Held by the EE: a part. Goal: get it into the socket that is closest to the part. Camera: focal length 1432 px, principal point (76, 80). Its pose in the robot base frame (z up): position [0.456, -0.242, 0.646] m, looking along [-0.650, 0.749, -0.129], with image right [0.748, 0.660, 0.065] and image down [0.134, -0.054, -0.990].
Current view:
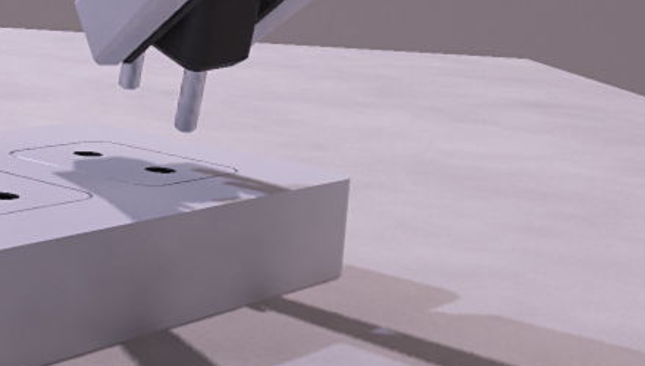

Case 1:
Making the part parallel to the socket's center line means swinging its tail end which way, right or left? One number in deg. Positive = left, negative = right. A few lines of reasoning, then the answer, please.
Tip at (155, 107)
10 mm back along its center line: (164, 61)
If it were straight, that would be at (159, 57)
The difference has a component of 4.7 px right
At about 5.08 px/mm, that's 4.7 / 5.08 = 0.9 mm
Its tail end leans asin(0.9 / 10) = 5° that way, so its tip points left
So: 5
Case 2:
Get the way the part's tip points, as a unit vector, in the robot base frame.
[-0.26, 0.18, -0.95]
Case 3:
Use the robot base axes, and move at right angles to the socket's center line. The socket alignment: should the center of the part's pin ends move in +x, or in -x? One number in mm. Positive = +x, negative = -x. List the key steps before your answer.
Move right ≈ -5.7 mm, along [0.79, 0.62, 0.00]
Move away from the camera ≈ 1.7 mm, along [-0.62, 0.79, 0.00]
x: -5.7 × 0.79 + 1.7 × -0.62 = -5.6 mm
So: -5.6
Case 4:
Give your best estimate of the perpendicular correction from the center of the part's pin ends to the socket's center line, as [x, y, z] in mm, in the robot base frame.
[-5.5, -2.2, 0.0]
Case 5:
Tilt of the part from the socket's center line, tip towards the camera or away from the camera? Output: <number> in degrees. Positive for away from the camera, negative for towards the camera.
18
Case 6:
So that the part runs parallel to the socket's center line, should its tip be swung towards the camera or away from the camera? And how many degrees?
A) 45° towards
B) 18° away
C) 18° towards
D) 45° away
C
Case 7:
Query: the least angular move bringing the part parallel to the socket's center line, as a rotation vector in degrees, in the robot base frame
[-11, -15, 0]
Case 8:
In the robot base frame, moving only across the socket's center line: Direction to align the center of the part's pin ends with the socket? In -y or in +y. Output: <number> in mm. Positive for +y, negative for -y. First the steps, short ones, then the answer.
Move right ≈ -5.7 mm, along [0.79, 0.62, 0.00]
Move away from the camera ≈ 1.7 mm, along [-0.62, 0.79, 0.00]
y: -5.7 × 0.62 + 1.7 × 0.79 = -2.2 mm
So: -2.2
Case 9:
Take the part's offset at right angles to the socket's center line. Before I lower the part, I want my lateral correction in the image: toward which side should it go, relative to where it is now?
The left.
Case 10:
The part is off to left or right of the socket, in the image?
Right
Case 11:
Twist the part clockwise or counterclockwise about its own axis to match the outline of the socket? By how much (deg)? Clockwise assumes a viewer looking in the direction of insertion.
Counterclockwise, 13°
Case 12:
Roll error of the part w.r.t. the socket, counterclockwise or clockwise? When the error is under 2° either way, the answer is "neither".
Clockwise
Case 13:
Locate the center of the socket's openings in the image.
(123, 161)
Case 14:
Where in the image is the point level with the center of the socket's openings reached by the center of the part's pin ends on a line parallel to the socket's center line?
(151, 165)
